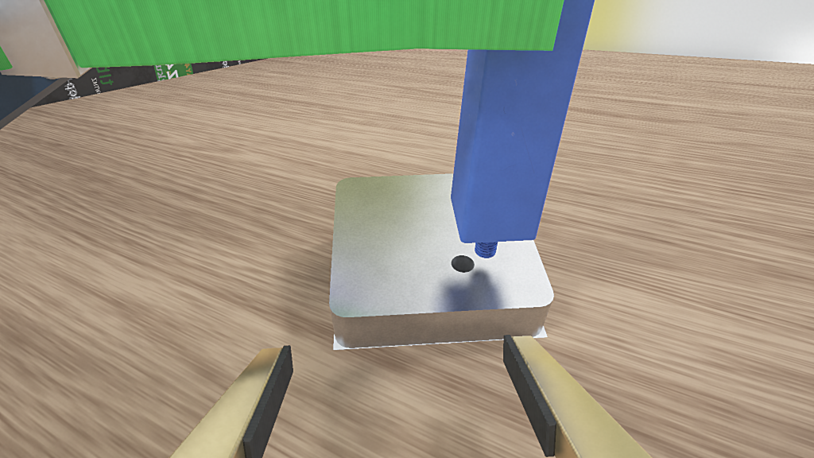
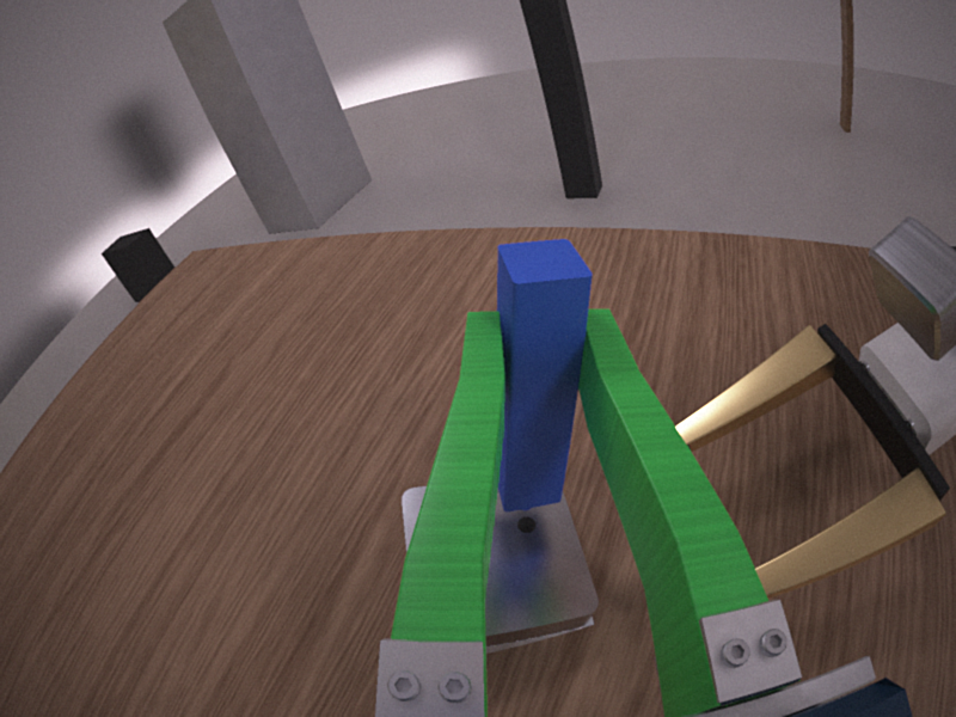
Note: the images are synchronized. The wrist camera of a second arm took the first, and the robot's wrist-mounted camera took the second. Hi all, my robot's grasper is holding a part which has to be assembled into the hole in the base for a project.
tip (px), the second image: [524, 503]
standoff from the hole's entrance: 6.7 mm
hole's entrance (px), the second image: [526, 524]
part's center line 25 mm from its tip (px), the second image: [527, 472]

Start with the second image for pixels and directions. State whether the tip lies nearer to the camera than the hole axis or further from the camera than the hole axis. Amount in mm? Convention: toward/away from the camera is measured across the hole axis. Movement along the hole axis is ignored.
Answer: 7.2 mm further

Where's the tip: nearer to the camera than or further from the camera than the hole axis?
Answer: further
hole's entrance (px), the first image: [462, 263]
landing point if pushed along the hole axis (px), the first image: [482, 263]
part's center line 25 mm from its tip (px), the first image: [494, 197]
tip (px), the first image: [485, 251]

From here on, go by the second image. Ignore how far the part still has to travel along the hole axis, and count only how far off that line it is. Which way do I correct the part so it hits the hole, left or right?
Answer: right
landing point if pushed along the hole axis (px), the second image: [523, 511]
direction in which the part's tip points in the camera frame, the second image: [0.03, 0.75, 0.66]
